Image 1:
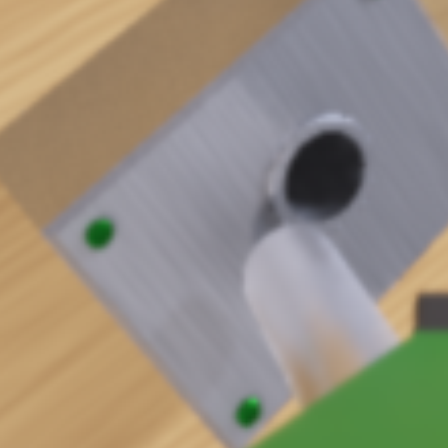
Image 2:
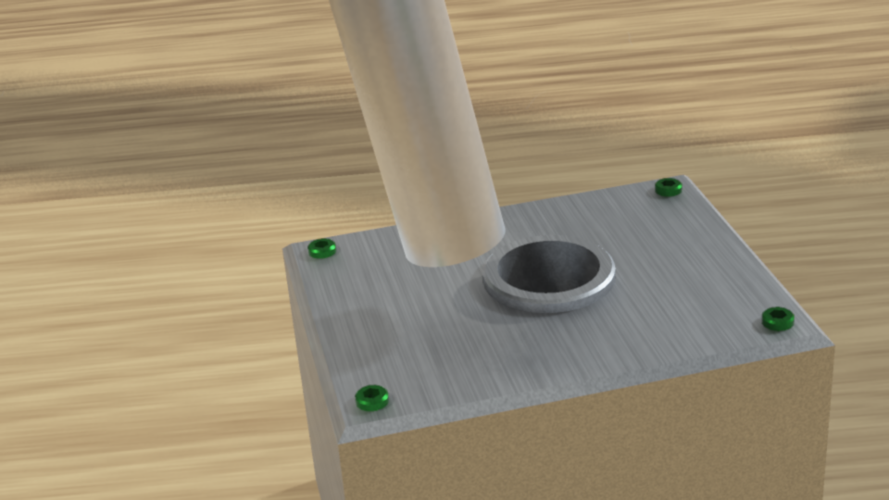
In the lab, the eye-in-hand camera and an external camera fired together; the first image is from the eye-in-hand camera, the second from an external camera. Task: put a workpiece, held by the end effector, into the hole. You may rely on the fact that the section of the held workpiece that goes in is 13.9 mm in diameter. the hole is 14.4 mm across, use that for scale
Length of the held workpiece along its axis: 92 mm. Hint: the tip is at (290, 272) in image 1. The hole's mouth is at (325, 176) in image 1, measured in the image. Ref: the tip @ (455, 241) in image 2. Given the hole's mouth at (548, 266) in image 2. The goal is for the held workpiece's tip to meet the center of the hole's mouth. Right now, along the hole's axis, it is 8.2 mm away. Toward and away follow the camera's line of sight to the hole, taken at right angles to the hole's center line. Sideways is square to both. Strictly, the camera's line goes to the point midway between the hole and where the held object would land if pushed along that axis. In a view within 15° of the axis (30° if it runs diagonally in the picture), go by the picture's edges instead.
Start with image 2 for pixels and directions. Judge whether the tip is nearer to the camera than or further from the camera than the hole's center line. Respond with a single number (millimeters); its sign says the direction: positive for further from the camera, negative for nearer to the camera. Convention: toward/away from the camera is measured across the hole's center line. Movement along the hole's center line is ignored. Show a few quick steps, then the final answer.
Image 2: tip at (455, 241), hole at (548, 266)
Image 1: tip at (290, 272), hole at (325, 176)
Let g be the gap along the axis, d the offset away from image 2's camera, and s the offset to the right in image 2
s ≈ -12.6 mm
In image 2 it looks 3.8 mm out along the axis: 0.86 g + 0.51 d + 0.02 s = 3.8
In image 1 it looks 3.0 mm out along the axis: 0.52 g - 0.73 d + 0.45 s = 3.0
Solving: g = 8.3 mm, d = -6.0 mm
Answer: -6.0
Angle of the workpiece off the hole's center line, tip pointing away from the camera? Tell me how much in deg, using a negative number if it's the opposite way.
-4
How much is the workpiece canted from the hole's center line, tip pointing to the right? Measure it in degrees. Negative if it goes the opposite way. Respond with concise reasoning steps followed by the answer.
Tip at (455, 241)
30 mm back along its center line: (395, 32)
If it were straight, that would be at (439, 31)
The difference has a component of 44.2 px to the left
At about 8.0 px/mm, that's 44.2 / 8.0 = 5.5 mm
Its back end leans asin(5.5 / 30) = 11° that way, so its tip points to the right
Answer: 11
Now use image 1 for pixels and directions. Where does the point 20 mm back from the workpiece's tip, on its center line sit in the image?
(324, 330)
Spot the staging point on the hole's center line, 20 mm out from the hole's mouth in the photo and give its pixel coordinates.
(386, 214)
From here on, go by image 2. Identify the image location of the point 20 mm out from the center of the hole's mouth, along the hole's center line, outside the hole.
(543, 137)
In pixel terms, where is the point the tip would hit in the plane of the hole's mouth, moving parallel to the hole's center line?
(458, 293)
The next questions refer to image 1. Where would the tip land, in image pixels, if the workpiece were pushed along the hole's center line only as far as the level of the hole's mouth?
(268, 253)
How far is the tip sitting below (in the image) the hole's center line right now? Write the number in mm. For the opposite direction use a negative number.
13.9
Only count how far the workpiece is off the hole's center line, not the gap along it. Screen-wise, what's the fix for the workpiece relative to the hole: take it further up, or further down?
Take it further up on the screen.
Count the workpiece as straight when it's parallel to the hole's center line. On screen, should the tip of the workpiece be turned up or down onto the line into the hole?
down
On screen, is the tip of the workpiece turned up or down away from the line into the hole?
up
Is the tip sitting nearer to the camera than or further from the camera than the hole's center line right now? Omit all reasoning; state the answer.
nearer
